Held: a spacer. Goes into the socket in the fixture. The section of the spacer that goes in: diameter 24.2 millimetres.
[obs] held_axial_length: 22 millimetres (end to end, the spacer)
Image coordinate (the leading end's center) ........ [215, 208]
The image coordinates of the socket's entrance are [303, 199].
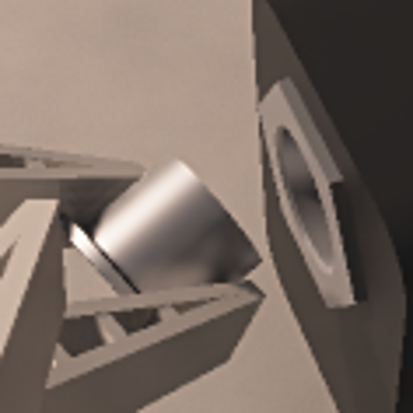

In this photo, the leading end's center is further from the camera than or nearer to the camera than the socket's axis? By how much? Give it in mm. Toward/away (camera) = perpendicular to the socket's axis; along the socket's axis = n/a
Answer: Hard to tell from this view: probably between 3.0 mm nearer and 9.0 mm further. I'd look again from closer, or from another side.
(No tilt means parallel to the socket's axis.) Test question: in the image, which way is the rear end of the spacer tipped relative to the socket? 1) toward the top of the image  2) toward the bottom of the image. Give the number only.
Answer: 2
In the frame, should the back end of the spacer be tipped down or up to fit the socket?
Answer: up
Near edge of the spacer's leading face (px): [223, 206]
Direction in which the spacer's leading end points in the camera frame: [0.75, -0.64, 0.17]
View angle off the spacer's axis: 84 degrees
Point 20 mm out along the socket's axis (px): [192, 237]
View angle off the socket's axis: 78 degrees
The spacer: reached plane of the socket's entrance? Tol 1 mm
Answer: No
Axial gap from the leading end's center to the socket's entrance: 14.6 mm
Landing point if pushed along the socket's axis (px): [294, 182]
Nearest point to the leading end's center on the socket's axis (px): [223, 227]
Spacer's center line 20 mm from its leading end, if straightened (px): [102, 246]
